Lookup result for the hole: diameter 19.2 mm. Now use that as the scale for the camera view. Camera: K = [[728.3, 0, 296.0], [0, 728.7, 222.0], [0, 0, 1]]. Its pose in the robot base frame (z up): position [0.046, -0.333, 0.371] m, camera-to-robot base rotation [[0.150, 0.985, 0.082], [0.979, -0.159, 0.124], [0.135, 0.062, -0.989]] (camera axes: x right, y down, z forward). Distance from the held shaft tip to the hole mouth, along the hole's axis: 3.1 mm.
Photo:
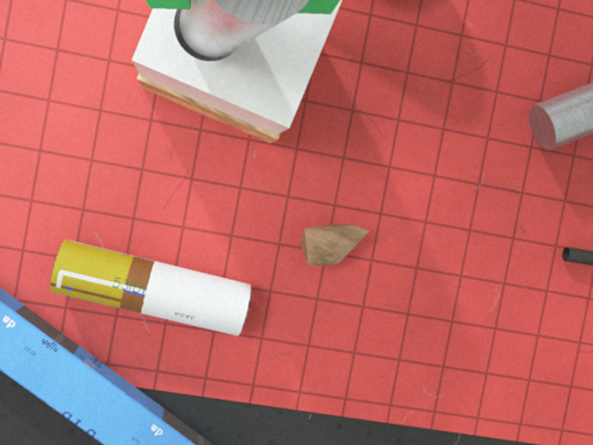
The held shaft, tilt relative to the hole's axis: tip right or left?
left
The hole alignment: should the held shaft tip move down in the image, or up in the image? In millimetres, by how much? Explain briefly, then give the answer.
Tip at (212, 23), hole at (209, 25)
Gap along the axis ≈ 3.1 mm
Pushed straight in, it lands at (212, 25)
Its miss has a component of 0.1 px down in the image
Scale that way ≈ 3.75 px/mm
Offset = 0.1 / 3.75 = 0.0 mm
Answer: 0.0 mm
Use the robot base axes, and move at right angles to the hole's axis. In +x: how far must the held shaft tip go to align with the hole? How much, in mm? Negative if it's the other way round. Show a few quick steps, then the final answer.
Move right ≈ -0.8 mm, along [0.15, 0.99, 0.00]
Move down in the image ≈ 0.0 mm, along [0.99, -0.15, 0.00]
x: -0.8 × 0.15 + 0.0 × 0.99 = -0.1 mm
Answer: -0.1
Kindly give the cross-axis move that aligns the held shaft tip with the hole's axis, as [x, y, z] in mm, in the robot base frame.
[-0.2, -0.8, 0.0]
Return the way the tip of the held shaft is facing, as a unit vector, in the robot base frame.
[-0.11, -0.03, -0.99]
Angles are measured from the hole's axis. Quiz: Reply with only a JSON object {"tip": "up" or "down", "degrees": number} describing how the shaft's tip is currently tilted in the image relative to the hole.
{"tip": "up", "degrees": 6}
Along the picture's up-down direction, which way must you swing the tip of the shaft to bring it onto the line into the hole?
Downward
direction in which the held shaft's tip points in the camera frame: [-0.19, -0.17, 0.97]
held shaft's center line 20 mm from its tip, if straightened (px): (214, 6)
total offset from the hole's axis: 0.8 mm
